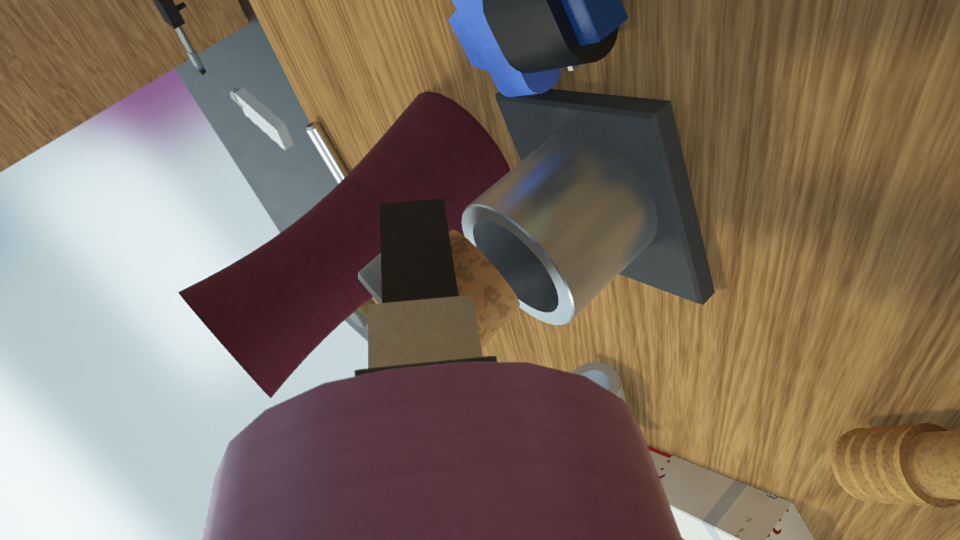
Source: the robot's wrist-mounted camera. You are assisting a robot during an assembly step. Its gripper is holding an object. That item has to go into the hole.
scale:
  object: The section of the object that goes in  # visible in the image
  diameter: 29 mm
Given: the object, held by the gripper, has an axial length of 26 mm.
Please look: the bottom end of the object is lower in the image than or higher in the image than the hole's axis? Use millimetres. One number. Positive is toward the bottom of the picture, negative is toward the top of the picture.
-4.8
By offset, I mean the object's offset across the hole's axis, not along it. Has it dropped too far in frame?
No
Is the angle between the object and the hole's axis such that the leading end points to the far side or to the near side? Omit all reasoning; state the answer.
near side
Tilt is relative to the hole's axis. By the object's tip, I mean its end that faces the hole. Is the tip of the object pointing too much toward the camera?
Yes
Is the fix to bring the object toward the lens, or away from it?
Toward the lens, 2.9 mm.
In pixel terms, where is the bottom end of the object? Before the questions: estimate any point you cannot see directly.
(485, 268)
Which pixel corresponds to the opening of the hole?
(514, 267)
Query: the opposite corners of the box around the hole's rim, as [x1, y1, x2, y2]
[473, 220, 558, 312]
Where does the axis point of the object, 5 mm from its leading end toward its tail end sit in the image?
(470, 281)
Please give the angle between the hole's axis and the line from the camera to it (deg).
68 degrees
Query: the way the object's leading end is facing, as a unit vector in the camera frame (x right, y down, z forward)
[0.74, -0.66, 0.13]
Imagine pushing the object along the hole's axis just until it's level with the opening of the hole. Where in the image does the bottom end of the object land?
(498, 256)
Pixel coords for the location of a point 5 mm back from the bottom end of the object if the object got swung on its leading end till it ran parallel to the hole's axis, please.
(471, 280)
